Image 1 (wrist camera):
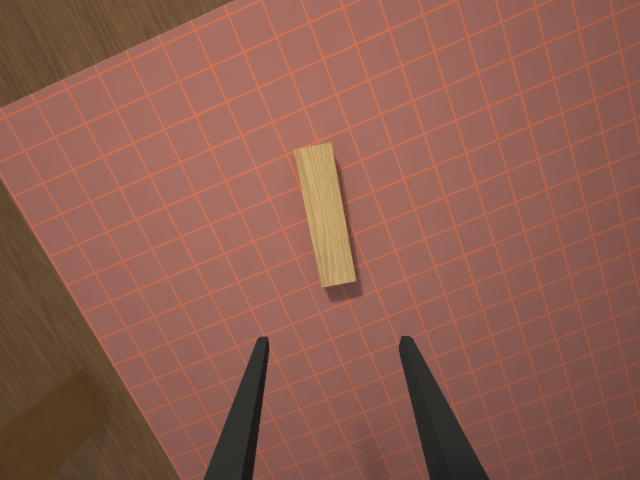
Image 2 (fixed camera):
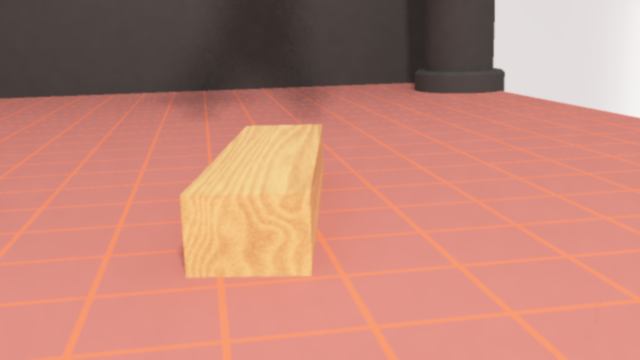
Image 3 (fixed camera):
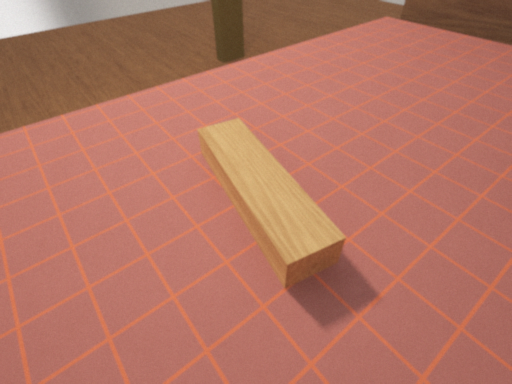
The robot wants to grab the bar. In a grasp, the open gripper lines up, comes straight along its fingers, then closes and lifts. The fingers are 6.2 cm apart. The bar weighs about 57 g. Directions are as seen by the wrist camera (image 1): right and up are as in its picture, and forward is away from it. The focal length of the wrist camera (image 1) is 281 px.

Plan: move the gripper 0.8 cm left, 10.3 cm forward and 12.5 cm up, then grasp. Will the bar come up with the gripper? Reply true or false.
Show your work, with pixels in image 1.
Open fingertips: [281, 148] and [355, 148]
Their height above the table: 3.1 cm
Way in: clear.
Between the pads: nothing. They close 0.7 cm short of it.
Answer: false

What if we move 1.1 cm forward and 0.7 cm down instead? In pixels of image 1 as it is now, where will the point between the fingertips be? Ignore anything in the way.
[334, 347]

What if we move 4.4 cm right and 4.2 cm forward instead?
[402, 317]

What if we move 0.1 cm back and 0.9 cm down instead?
[334, 361]

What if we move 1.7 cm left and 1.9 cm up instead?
[297, 302]
